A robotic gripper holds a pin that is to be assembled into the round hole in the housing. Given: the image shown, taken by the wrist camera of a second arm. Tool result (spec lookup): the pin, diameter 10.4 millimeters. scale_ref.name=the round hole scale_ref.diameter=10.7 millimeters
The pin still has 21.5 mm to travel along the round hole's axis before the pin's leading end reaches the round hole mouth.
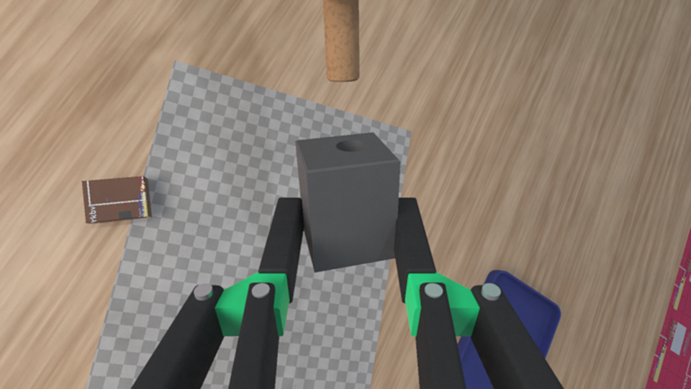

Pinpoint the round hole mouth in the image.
(351, 145)
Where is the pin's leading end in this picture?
(343, 80)
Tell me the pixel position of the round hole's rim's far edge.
(351, 140)
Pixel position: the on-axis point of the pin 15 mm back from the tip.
(341, 27)
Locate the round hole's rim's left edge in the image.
(335, 146)
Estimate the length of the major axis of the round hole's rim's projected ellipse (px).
31
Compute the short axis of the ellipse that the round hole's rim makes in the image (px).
12
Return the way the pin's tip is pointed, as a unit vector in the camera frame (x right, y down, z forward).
[0.03, 0.90, 0.44]
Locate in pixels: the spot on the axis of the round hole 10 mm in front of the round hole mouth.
(350, 117)
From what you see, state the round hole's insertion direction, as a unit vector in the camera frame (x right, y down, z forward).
[0.02, 0.87, 0.50]
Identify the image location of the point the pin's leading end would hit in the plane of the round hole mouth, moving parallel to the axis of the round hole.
(344, 144)
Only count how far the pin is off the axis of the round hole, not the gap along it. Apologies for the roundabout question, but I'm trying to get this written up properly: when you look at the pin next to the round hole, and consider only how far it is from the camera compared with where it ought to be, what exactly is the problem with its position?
It's too far from the camera
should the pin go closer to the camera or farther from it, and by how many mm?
closer to the camera, 1.5 mm
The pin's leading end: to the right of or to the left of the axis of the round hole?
Left
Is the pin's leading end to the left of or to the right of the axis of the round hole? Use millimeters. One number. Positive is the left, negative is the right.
2.2
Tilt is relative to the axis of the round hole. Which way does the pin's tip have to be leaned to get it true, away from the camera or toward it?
Away
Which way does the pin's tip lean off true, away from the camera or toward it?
Toward
